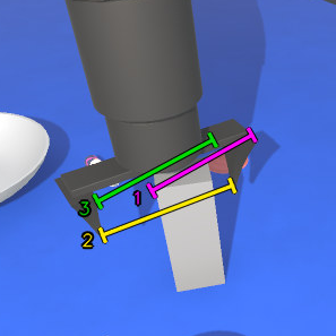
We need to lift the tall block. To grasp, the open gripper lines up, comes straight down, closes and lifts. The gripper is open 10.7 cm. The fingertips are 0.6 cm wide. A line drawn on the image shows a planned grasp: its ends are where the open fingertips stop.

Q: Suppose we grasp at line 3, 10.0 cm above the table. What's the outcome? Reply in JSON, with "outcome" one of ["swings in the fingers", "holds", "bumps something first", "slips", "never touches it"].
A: {"outcome": "slips"}
